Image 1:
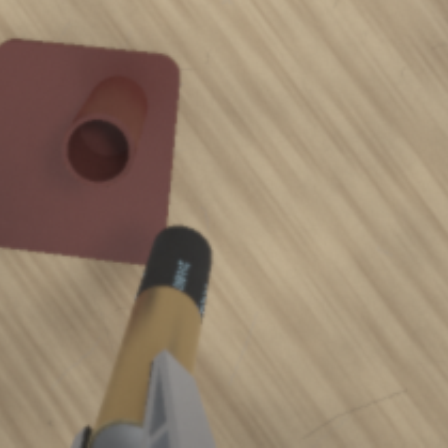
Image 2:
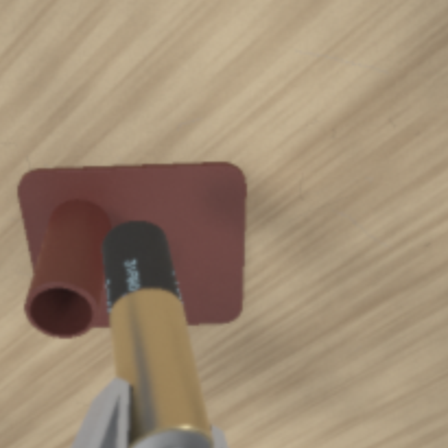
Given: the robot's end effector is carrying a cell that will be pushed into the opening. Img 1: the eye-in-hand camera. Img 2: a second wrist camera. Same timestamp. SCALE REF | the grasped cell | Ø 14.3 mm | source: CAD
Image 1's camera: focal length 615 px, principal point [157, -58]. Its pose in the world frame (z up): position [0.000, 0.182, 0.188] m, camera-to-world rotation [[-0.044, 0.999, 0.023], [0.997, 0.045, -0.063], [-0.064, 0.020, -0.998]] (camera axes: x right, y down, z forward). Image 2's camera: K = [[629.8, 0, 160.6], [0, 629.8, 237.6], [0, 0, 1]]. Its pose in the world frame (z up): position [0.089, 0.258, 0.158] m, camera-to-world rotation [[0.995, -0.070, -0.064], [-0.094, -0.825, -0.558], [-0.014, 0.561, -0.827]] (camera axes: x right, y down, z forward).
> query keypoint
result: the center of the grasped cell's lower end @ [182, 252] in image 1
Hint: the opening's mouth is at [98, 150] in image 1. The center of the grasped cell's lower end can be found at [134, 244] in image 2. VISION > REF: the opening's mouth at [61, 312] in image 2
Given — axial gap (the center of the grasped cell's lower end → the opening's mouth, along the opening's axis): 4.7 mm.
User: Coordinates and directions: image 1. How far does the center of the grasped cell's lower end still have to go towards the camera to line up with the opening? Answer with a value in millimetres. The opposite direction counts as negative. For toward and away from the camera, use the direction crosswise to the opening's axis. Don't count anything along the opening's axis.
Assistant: 17.0
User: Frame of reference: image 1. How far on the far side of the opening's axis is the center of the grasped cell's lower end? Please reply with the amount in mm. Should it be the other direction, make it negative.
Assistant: 17.0
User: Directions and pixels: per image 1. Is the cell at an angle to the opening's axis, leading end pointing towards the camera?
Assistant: Yes
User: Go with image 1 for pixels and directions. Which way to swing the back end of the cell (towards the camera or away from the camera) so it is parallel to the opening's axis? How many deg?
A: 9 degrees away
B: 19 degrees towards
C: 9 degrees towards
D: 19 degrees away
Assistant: C
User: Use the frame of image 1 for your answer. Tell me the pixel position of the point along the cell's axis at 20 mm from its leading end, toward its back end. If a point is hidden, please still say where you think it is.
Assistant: [166, 316]
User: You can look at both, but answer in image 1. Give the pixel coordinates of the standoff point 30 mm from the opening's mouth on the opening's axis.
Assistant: [73, 206]
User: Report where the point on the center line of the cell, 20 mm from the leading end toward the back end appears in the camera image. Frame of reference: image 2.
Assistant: [146, 313]
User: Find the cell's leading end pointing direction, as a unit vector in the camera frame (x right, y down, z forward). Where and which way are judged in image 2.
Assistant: [-0.14, -0.65, 0.75]
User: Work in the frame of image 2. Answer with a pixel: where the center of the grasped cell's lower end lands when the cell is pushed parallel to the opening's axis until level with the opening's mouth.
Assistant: [135, 232]
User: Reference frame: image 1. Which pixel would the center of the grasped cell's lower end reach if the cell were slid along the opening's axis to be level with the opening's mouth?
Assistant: [182, 242]
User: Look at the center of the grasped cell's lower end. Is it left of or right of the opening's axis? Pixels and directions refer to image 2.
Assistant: Right
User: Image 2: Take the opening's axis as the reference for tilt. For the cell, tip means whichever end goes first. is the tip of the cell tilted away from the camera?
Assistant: no
